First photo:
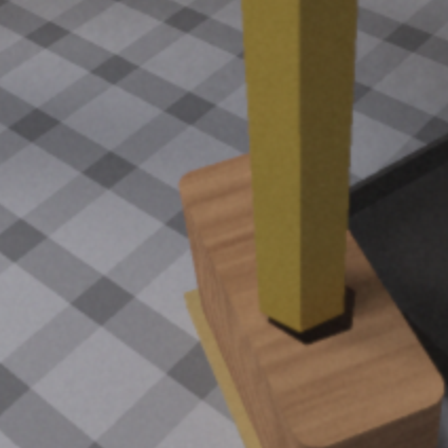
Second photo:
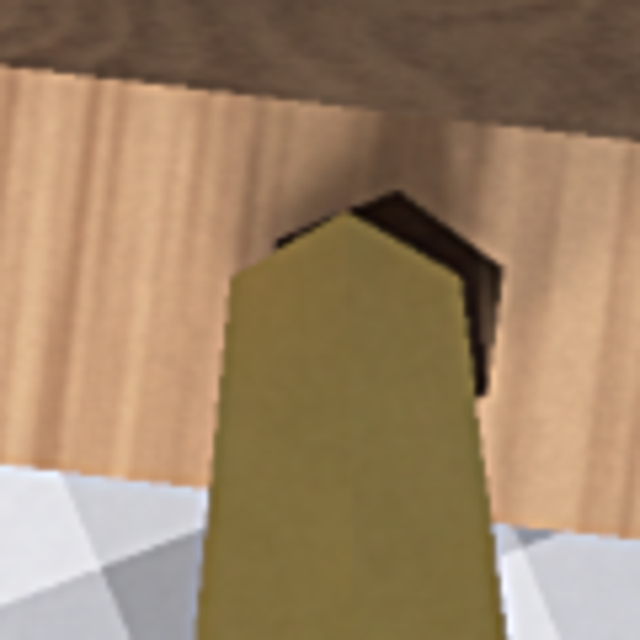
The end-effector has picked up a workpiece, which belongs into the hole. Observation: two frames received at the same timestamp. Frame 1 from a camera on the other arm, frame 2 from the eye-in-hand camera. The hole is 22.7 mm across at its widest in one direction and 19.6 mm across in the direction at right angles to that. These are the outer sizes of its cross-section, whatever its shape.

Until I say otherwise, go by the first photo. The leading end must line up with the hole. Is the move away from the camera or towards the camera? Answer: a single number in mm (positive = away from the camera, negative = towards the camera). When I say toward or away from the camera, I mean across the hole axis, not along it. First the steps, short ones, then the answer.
The first photo: leading end at (301, 293), hole at (312, 306)
The second photo: leading end at (344, 342), hole at (381, 317)
Let g be the gap along the axis, d the offset away from the first photo's camera, and s the offset to the right in the first photo
s ≈ -2.4 mm
In the first photo it looks 3.3 mm out along the axis: 0.61 g + 0.79 d + 0.01 s = 3.3
In the second photo it looks 1.9 mm out along the axis: 0.41 g - 0.41 d - 0.81 s = 1.9
Solving: g = 2.3 mm, d = 2.4 mm
Answer: -2.4

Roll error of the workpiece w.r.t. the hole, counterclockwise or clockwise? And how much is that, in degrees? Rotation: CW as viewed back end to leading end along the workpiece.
6° counterclockwise

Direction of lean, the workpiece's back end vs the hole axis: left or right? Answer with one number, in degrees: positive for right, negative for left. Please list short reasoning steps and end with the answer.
Leading end at (301, 293)
50 mm back along its center line: (300, 133)
If it were straight, that would be at (291, 132)
The difference has a component of 9.2 px right
At about 5.12 px/mm, that's 9.2 / 5.12 = 1.8 mm
Its back end leans asin(1.8 / 50) = 2° that way, so its leading end points left
Answer: 2
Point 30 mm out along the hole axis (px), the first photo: (307, 218)
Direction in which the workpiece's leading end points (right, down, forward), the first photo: [0.04, 0.70, 0.72]
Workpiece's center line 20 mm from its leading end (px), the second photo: (346, 453)
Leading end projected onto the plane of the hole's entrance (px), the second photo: (344, 329)
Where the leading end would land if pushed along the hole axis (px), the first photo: (301, 299)

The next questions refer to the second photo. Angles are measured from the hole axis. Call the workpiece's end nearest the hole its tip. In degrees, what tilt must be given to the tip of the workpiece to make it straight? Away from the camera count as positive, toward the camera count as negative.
-2°
